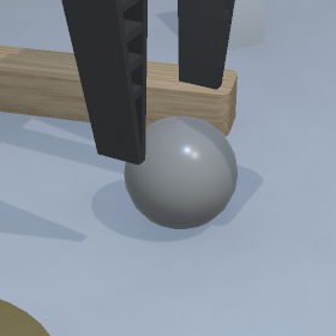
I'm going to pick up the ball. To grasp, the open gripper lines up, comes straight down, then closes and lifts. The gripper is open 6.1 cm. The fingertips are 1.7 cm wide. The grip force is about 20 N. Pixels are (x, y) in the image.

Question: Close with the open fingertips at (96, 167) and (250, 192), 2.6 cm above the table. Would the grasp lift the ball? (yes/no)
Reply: yes
